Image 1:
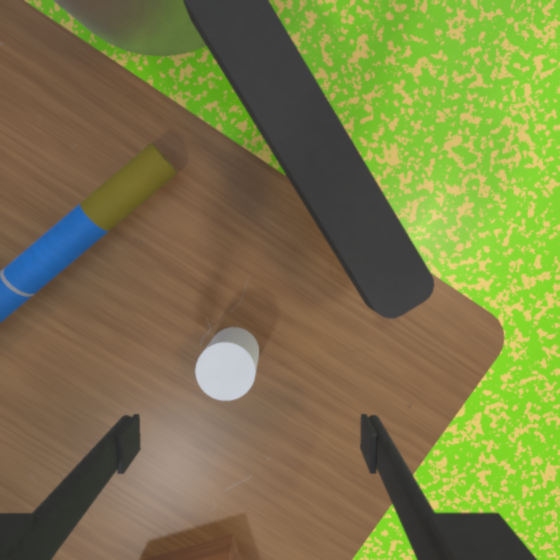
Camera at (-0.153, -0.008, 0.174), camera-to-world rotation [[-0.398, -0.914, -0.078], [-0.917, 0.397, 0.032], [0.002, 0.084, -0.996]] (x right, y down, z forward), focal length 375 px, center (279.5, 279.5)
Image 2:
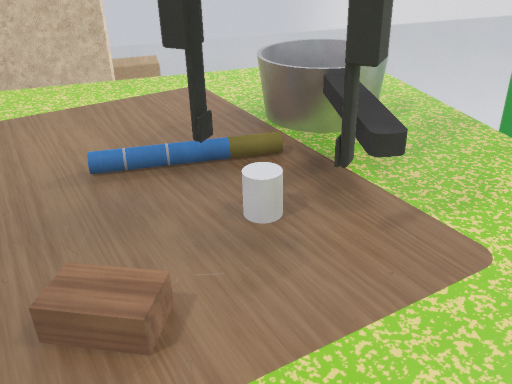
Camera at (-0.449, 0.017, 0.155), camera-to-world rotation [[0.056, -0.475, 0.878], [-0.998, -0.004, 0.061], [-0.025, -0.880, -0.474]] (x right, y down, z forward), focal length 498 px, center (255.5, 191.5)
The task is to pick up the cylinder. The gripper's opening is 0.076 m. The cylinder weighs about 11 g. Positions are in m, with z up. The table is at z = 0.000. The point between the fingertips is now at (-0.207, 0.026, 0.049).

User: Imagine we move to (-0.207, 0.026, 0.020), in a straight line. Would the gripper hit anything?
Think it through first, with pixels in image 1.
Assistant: Path of the gripper's tip: (250, 431) to (255, 397)
Height above the table: 0.049 m to 0.020 m
Nothing is in the way.
Answer: No
